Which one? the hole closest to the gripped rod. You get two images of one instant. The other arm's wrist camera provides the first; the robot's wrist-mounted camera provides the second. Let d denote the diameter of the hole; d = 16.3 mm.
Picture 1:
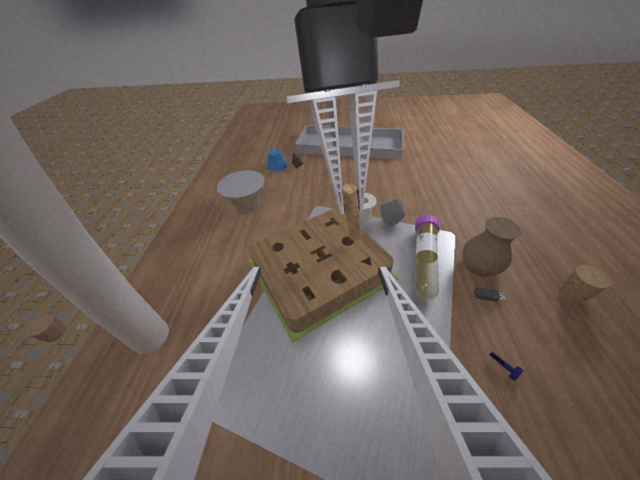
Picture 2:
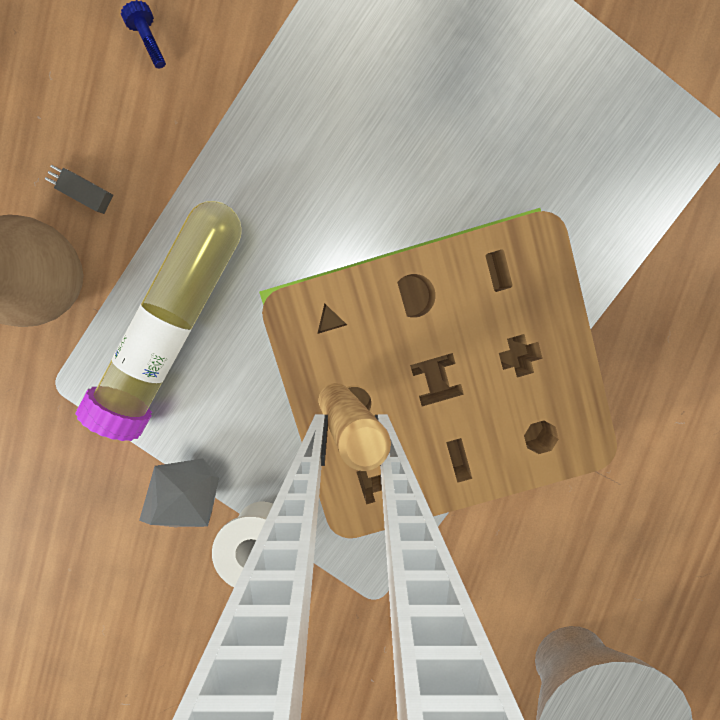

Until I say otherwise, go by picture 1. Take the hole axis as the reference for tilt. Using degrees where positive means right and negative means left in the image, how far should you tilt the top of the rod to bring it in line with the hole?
7°
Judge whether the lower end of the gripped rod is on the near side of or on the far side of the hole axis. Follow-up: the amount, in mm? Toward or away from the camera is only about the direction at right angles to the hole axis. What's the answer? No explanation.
near side, 1 mm
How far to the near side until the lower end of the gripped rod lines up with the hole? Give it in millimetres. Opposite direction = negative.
-1
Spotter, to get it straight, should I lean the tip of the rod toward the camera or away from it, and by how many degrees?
Toward the camera, 5°
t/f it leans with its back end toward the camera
true
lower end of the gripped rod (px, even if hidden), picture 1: (355, 236)
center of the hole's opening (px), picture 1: (347, 240)
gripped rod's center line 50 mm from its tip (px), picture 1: (351, 209)
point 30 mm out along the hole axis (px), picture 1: (348, 224)
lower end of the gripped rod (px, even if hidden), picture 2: (335, 399)
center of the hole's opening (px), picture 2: (354, 403)
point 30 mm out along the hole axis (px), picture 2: (354, 419)
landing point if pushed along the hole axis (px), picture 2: (335, 395)
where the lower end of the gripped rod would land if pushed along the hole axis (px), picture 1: (355, 241)
